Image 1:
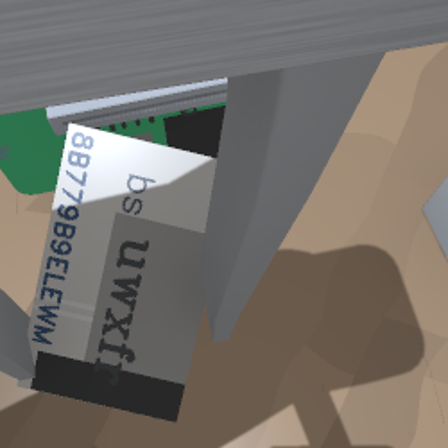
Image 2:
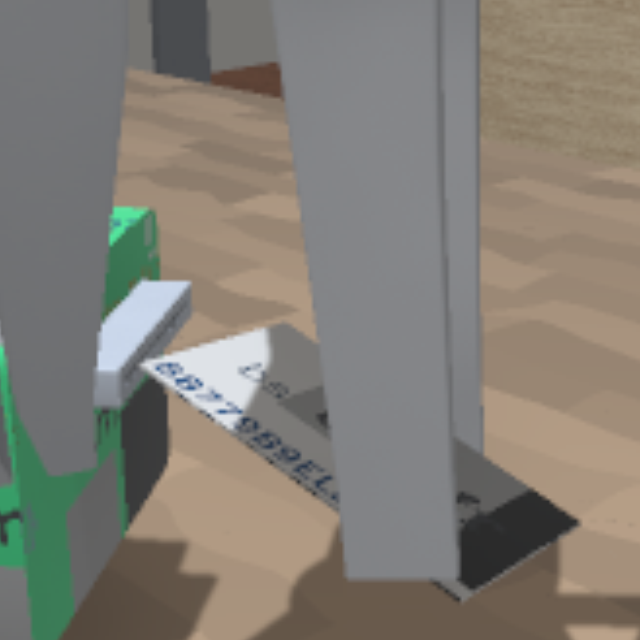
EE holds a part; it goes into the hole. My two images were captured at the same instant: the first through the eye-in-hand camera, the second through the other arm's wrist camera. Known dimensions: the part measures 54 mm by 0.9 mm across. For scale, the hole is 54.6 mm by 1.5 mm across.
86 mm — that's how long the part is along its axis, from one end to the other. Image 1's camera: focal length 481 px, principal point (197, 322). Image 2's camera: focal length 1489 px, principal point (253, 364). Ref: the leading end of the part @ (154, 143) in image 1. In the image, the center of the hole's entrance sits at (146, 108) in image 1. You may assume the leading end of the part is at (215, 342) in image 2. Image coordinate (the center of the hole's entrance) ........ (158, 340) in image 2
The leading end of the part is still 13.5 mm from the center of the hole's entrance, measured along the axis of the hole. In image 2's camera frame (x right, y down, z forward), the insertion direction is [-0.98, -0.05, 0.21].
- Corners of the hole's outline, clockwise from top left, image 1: (64, 123), (227, 90), (227, 93), (66, 126)
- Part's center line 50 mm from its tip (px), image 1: (120, 298)
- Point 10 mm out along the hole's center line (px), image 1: (152, 134)
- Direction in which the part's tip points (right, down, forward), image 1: [0.23, -0.97, -0.11]
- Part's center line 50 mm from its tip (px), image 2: (387, 462)
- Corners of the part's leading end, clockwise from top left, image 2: (143, 361), (281, 322), (280, 325), (142, 364)
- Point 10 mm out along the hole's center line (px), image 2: (201, 342)
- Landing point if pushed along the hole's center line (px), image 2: (158, 339)
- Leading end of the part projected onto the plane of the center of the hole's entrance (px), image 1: (146, 108)
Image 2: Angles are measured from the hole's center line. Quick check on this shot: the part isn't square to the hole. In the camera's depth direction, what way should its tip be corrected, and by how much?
Toward the camera, 18°
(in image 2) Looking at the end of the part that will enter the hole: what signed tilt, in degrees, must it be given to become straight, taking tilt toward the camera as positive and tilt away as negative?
18°
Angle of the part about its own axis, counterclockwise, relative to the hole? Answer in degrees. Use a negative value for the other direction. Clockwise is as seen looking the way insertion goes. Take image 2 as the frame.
-3
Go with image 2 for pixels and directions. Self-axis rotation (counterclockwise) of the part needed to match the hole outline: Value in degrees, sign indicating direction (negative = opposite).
3
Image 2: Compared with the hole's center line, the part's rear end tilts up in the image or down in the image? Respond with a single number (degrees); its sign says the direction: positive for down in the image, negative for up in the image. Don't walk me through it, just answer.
29
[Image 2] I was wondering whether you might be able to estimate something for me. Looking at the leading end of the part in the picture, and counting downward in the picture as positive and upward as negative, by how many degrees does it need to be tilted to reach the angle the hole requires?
+29°
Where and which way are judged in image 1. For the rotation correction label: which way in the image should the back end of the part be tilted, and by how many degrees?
Right, 25°
